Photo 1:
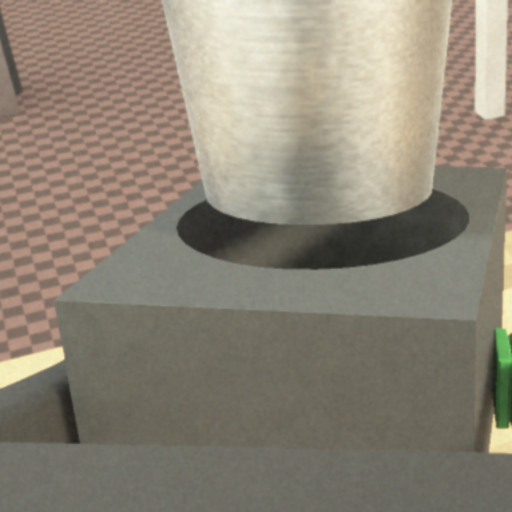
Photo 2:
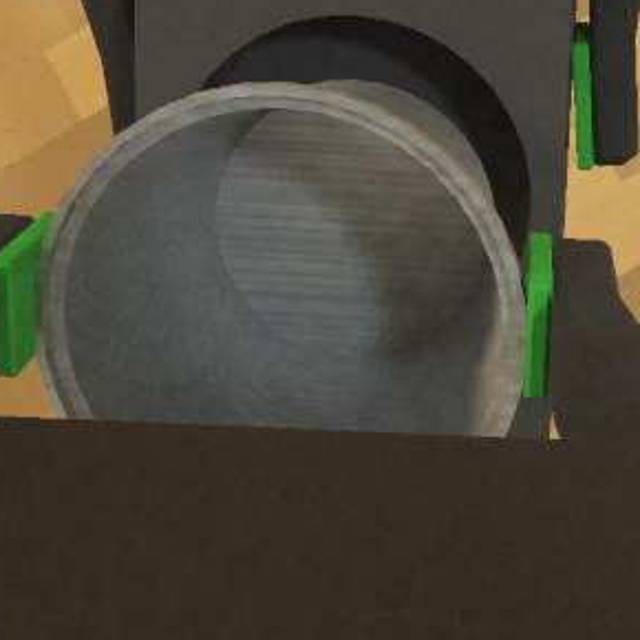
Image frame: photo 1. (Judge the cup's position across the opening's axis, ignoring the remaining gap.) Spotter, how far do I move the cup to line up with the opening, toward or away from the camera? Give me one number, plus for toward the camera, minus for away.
+2.4 mm
